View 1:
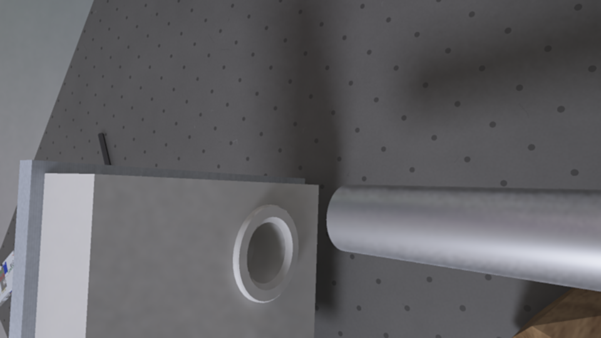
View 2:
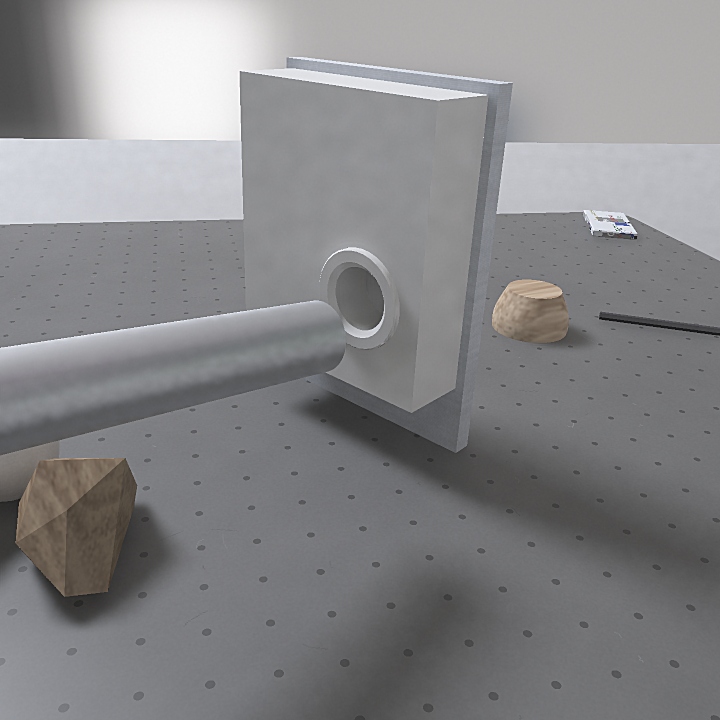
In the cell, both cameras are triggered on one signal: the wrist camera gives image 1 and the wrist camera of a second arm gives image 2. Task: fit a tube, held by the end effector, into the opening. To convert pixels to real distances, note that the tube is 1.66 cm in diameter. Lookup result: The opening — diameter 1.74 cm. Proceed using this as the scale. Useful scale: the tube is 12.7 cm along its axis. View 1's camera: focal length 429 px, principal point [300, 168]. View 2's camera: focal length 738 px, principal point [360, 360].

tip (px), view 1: [348, 217]
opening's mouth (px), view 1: [271, 253]
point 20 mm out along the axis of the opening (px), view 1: [331, 262]
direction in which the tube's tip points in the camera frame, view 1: [-0.72, 0.01, 0.69]
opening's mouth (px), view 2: [355, 300]
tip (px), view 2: [319, 336]
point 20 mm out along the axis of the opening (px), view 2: [300, 320]
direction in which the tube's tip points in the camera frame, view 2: [0.66, -0.16, 0.74]
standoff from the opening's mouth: 0.0252 m
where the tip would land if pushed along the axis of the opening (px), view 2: [389, 308]
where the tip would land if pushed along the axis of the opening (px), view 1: [269, 211]
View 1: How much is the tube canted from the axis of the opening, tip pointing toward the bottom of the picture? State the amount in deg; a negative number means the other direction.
-1
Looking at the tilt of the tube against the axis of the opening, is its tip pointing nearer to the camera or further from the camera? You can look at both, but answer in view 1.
further
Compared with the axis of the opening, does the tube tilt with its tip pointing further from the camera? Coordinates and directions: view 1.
yes
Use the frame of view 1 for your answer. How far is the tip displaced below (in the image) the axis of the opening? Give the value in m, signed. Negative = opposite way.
-0.0116
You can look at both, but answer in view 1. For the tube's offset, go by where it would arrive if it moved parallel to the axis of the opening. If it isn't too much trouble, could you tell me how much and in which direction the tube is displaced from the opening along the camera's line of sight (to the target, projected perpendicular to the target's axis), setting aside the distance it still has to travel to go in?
2.9 mm toward the camera
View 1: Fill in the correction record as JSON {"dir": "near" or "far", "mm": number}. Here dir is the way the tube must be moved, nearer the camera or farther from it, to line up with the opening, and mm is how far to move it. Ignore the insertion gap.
{"dir": "far", "mm": 2.9}
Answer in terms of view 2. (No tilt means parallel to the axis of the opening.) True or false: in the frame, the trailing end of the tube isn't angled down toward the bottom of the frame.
True
